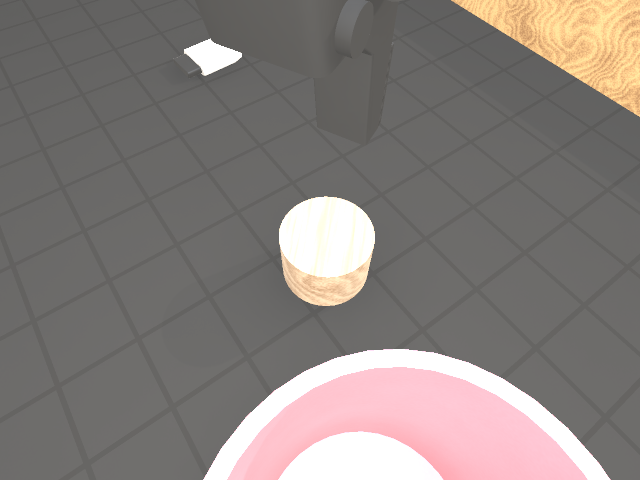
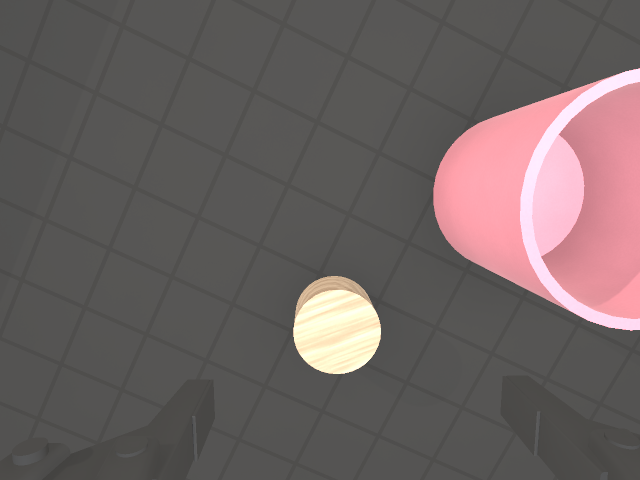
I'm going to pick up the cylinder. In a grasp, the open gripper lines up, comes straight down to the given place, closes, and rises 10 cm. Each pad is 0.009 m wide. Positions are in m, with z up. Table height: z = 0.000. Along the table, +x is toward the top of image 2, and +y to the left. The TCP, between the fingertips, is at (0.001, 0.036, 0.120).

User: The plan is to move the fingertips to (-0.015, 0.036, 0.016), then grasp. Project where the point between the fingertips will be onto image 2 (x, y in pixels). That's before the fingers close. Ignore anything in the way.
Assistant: (333, 316)

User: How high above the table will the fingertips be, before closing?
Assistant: 0.016 m

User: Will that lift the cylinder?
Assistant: Yes.

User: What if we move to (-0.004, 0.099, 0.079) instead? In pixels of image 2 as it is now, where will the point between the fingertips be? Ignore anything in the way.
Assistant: (140, 348)

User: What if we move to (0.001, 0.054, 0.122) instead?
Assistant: (273, 402)

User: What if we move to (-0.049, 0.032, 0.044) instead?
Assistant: (345, 416)

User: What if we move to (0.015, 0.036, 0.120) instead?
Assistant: (359, 334)
